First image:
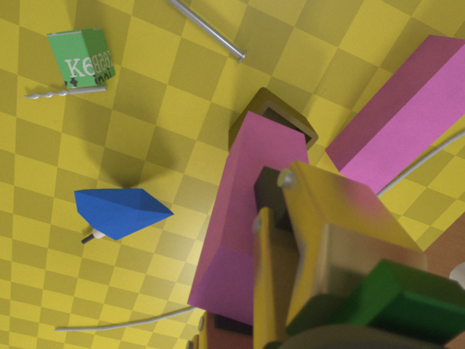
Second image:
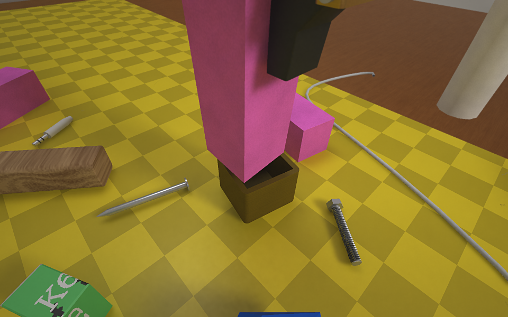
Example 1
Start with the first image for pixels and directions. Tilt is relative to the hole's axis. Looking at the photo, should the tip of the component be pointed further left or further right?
It should be pointed further left.
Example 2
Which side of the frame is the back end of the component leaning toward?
Left
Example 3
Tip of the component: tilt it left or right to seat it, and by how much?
Left by 9°
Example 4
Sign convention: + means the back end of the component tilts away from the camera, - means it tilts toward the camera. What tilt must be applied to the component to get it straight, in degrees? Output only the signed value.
-2
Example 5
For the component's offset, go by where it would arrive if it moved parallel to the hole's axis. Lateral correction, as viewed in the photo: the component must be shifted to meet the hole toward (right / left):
Right
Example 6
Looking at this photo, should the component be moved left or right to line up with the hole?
It should be moved right.
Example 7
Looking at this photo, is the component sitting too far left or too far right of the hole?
It's sitting too far left.
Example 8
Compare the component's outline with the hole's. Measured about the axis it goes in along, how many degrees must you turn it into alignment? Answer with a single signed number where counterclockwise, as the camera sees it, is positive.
-14 degrees
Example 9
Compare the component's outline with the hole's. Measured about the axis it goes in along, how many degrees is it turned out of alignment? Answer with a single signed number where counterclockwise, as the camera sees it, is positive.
+14 degrees
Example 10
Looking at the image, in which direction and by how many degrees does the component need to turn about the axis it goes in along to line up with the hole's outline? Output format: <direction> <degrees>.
clockwise 14
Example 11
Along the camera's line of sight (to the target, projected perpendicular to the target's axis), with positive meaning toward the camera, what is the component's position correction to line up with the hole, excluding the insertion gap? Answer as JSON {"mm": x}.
{"mm": -7}
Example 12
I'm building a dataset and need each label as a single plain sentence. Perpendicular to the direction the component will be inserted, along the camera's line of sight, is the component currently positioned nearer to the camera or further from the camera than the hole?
It is positioned nearer to the camera.
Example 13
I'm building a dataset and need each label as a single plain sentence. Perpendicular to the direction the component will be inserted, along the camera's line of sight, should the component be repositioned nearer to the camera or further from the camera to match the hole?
It should be repositioned further from the camera.
